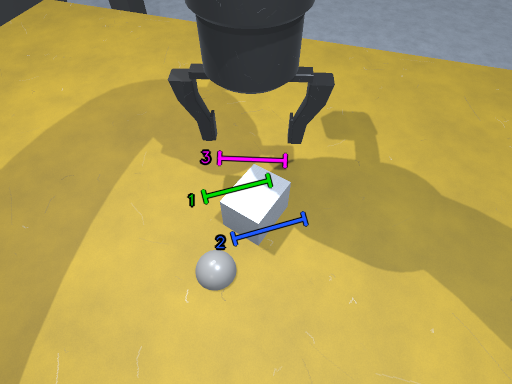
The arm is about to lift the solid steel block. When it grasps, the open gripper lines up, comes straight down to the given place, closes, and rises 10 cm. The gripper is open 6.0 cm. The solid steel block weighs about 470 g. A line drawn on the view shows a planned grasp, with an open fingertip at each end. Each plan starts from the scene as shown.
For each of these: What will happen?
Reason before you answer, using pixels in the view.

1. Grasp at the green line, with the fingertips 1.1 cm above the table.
Open fingertips: (204, 196) and (269, 180)
Way in: clear.
The fingers overlap it by 2.4 cm from their tips.
They only catch its edge, so the first finger pushes it aside.
Answer: A finger catches its edge, and pushes it aside.

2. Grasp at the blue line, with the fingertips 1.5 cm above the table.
Open fingertips: (234, 238) and (304, 218)
Way in: clear.
The fingers overlap it by 1.9 cm from their tips.
They only catch its edge, so the first finger pushes it aside.
Answer: A finger catches its edge, and pushes it aside.
